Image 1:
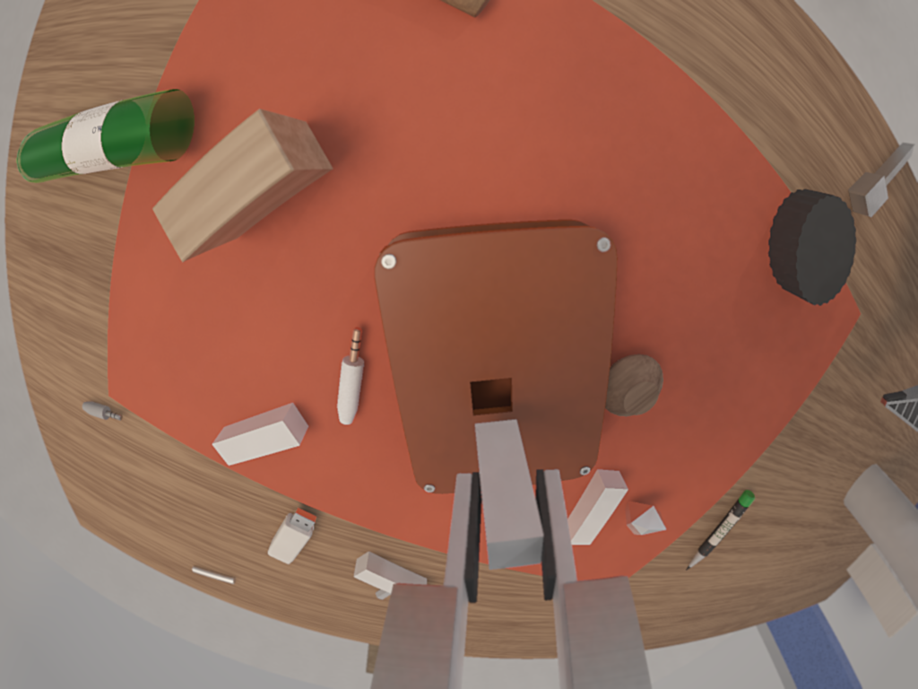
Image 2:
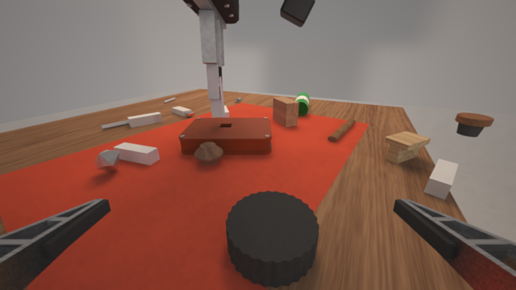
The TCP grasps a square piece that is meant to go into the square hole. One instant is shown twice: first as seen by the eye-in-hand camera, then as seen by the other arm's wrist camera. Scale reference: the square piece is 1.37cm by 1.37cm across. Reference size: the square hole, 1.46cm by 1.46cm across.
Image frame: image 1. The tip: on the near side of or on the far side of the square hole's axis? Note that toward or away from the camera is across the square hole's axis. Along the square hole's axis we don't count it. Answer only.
far side
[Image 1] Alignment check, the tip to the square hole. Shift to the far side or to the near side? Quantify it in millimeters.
7.9 mm to the near side
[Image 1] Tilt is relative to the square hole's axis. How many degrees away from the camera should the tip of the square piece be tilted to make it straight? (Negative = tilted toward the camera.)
2°
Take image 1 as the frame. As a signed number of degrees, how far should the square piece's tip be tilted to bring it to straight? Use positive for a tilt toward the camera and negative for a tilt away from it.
-2°
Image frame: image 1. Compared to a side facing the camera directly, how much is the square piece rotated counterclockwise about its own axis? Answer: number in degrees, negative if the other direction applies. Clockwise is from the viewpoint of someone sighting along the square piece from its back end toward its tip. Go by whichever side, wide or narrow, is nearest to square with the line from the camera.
-5
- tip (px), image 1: (496, 437)
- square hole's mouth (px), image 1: (491, 397)
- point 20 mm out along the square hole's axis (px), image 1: (498, 432)
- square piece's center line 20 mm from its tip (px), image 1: (503, 480)
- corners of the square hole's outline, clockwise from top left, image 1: (469, 381), (511, 377), (512, 411), (472, 415)
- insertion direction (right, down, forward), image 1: [-0.04, -0.44, 0.90]
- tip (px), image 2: (218, 115)
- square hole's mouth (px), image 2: (225, 125)
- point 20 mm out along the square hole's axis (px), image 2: (224, 110)
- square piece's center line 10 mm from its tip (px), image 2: (217, 107)
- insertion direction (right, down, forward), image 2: [0.00, 0.91, 0.42]
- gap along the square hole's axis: 12.8 mm
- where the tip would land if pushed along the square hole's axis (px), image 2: (219, 125)
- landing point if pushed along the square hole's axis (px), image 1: (492, 415)
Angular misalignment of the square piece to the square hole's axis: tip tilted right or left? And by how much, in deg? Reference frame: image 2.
2 deg right
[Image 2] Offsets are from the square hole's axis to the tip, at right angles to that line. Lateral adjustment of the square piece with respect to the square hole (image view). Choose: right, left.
Right
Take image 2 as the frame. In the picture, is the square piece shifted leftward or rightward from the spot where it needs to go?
It's shifted leftward.
